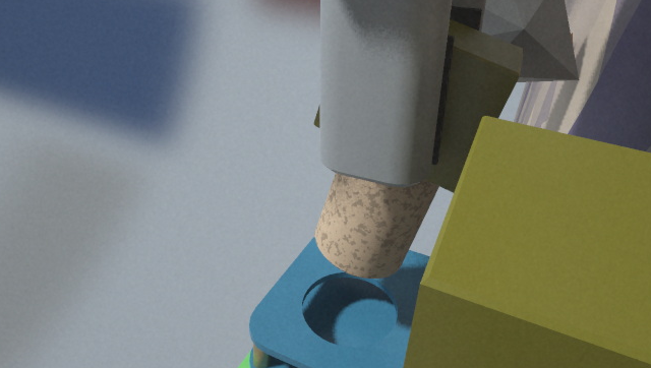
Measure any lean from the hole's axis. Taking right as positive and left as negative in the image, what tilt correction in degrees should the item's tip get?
12°
